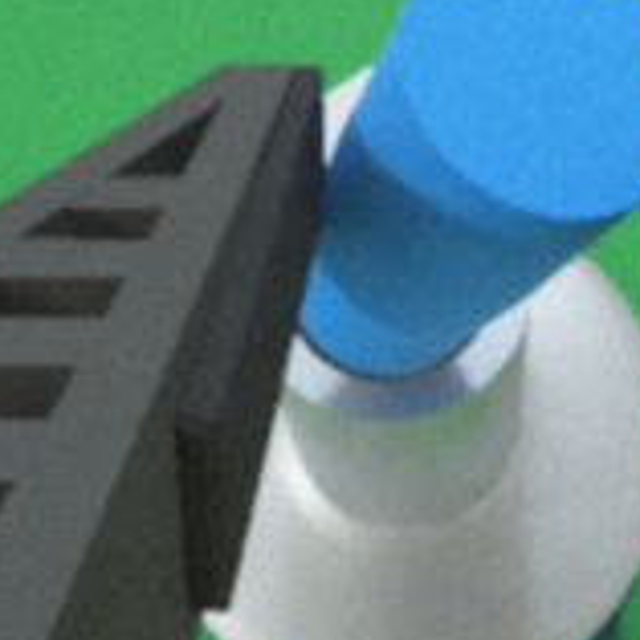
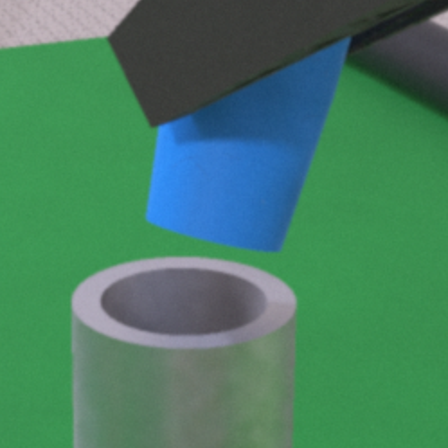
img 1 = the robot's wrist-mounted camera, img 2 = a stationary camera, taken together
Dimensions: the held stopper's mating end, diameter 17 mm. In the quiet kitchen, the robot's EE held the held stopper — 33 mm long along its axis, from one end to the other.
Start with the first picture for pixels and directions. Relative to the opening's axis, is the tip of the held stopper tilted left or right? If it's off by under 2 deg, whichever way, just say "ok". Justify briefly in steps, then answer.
Tip at (380, 284)
30 mm back along its center line: (529, 96)
If it were straight, that would be at (350, 76)
The difference has a component of 175.8 px right
At about 17.24 px/mm, that's 175.8 / 17.24 = 10.2 mm
Its top leans asin(10.2 / 30) = 20° that way, so its tip points left
=> left
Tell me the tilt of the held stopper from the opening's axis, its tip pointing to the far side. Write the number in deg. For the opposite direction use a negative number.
4
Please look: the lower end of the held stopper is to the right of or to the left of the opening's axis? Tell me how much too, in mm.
left, 0.8 mm
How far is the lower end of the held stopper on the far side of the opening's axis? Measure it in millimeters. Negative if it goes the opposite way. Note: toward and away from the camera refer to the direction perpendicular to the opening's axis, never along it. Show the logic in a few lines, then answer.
The first picture: tip at (380, 284), opening at (390, 279)
The second picture: tip at (213, 234), opening at (183, 300)
Let g be the gap along the axis, d the offset away from the first picture's camera, and s the offset to the right in the first picture
s ≈ -0.8 mm
In the first picture it looks -0.2 mm out along the axis: 0.4 g + 0.92 d + 0.01 s = -0.2
In the second picture it looks 6.7 mm out along the axis: 0.91 g + 0.2 d + 0.35 s = 6.7
Solving: g = 8.5 mm, d = -3.9 mm
=> -3.9
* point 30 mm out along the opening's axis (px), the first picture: (366, 92)
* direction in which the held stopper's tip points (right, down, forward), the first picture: [-0.35, 0.51, 0.78]
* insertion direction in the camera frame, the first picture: [0.00, 0.55, 0.83]
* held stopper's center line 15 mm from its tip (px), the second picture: (248, 89)
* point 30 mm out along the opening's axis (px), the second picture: (185, 23)
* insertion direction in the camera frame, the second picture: [0.02, 0.93, 0.36]
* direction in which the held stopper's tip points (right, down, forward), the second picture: [-0.22, 0.97, 0.11]
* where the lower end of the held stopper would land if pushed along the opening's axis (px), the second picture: (212, 311)
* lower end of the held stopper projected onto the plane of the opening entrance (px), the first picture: (386, 326)
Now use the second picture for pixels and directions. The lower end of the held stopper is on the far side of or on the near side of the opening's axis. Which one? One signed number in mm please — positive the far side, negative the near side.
-2.7
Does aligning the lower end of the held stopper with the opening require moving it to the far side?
yes
